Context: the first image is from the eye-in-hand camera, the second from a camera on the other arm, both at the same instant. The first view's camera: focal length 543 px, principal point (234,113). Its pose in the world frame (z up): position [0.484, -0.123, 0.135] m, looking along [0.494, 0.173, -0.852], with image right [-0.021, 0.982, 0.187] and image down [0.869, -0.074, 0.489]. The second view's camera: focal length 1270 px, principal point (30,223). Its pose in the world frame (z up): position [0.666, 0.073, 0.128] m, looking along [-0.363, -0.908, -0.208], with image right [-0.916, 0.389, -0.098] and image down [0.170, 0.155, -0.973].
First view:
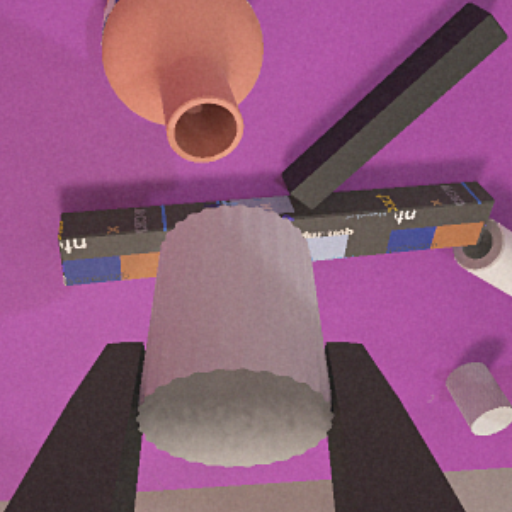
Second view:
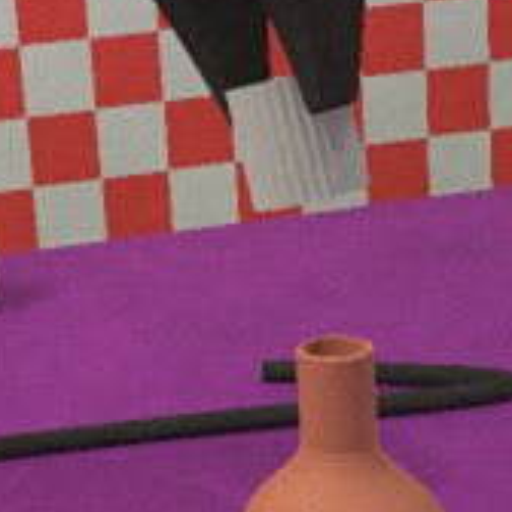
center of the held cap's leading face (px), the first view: (234,259)
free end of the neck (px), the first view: (206,131)
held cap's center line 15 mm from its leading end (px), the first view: (235,363)
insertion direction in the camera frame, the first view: [-0.19, -0.49, 0.85]
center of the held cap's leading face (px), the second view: (311,196)
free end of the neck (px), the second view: (334,347)
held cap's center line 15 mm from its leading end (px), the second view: (291,113)
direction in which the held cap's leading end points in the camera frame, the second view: [0.25, 0.97, 0.07]
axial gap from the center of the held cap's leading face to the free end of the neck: 28 mm
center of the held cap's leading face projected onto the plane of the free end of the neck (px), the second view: (319,350)
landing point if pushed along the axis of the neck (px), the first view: (205,146)
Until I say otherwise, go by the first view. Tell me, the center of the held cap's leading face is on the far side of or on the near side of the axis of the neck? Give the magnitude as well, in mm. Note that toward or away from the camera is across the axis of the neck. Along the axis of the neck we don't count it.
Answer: 3 mm to the far side
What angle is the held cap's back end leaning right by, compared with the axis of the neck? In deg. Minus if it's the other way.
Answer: -12
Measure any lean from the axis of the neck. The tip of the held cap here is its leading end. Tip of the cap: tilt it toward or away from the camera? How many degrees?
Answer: Away, 3°
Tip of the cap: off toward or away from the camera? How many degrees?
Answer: Toward, 3°
